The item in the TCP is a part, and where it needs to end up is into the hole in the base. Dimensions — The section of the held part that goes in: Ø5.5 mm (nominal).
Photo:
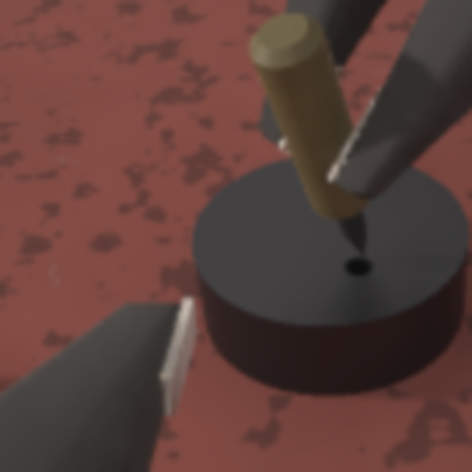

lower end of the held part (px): (363, 253)
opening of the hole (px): (358, 266)
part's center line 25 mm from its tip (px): (333, 172)
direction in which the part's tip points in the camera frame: [0.24, 0.54, 0.81]
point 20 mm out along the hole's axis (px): (355, 186)
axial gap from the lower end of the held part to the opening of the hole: 1.5 mm
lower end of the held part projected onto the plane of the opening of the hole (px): (363, 259)
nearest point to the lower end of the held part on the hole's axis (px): (358, 261)

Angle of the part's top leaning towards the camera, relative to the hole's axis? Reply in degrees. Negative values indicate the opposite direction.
11.8

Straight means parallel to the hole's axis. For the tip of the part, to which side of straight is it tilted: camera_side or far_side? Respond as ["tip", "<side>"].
["tip", "far_side"]

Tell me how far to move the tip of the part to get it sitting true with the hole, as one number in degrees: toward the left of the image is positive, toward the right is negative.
11.7°

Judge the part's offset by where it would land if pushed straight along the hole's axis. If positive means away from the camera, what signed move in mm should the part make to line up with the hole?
-2.4 mm
